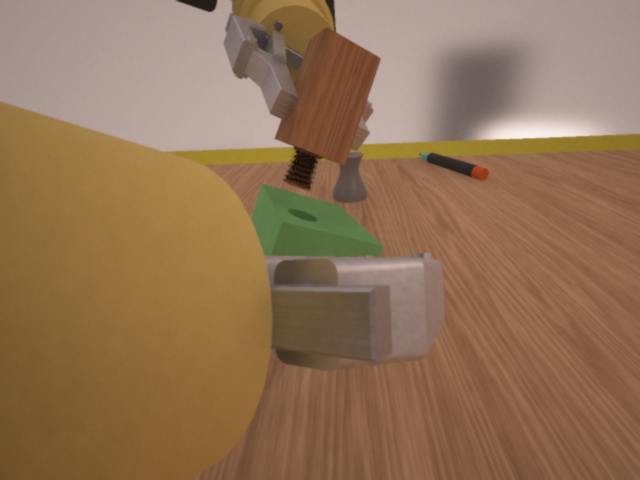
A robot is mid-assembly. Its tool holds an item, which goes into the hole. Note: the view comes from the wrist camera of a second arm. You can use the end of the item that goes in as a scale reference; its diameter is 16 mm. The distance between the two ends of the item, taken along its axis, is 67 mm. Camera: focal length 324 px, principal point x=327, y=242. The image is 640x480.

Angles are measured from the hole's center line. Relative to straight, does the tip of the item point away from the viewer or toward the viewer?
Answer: toward
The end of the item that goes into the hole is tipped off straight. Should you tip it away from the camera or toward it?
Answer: away
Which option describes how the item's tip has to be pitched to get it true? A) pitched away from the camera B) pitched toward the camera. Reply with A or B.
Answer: A
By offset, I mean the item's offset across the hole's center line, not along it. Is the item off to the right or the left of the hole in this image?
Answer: The left
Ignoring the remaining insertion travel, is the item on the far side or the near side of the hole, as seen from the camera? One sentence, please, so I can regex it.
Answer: It is on the near side.
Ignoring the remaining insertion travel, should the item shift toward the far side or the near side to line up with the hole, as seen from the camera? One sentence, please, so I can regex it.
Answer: It should shift toward the far side.
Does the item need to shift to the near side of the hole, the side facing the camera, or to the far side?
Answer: far
